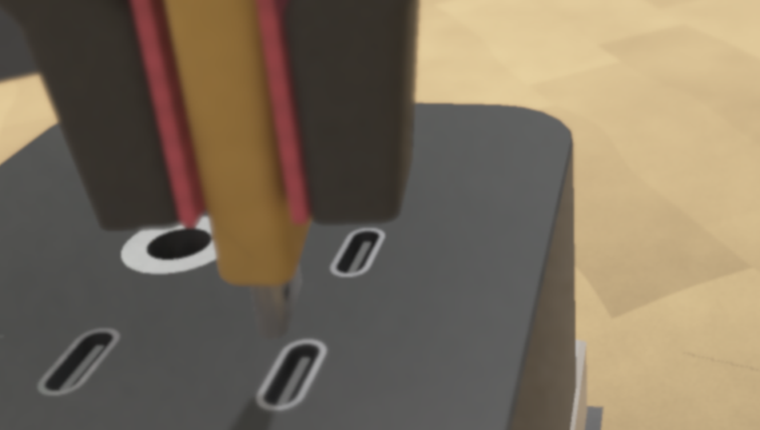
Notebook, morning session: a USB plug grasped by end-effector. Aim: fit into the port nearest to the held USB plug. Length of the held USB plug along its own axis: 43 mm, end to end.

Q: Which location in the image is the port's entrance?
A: [292, 373]

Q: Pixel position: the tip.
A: [280, 307]

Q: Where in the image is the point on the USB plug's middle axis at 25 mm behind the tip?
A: [239, 39]

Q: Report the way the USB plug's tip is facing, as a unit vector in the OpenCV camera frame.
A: [-0.02, 0.82, 0.57]

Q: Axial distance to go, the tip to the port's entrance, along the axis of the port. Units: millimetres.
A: 7 mm

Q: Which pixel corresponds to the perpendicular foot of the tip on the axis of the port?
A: [280, 307]

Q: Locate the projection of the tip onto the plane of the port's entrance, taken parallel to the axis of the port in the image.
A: [292, 374]

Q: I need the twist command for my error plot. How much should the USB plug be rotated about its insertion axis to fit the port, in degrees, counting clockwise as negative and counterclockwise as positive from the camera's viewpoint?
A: -8°

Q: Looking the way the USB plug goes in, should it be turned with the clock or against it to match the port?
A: With it

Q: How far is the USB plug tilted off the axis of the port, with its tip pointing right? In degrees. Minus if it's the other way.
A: -1

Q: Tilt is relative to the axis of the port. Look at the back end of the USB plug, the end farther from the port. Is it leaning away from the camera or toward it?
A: Toward it

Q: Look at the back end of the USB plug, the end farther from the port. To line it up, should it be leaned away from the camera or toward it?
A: Away
